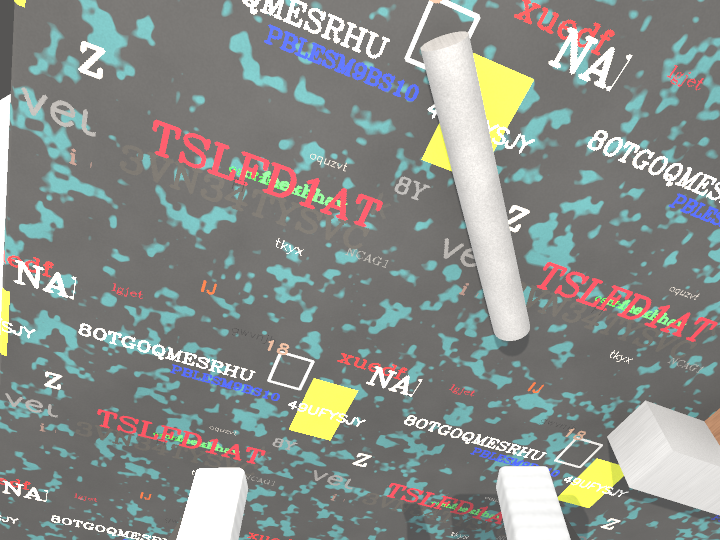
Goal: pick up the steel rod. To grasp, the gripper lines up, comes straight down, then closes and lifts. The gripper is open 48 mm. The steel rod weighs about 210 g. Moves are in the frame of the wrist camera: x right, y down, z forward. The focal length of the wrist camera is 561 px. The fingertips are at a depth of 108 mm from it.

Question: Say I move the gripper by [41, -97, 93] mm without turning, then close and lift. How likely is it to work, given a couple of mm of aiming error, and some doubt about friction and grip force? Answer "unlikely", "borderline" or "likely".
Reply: borderline

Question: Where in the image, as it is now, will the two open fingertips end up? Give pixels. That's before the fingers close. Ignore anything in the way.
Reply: [414, 112] and [549, 109]
